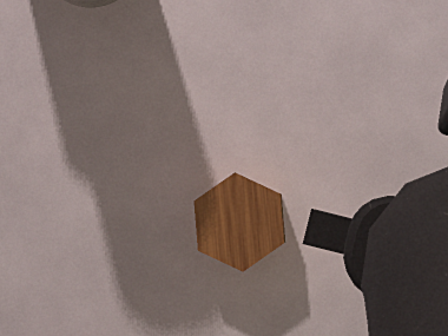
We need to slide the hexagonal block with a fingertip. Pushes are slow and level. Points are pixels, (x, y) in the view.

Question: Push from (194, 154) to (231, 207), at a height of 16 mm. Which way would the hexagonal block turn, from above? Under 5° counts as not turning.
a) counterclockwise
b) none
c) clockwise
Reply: b
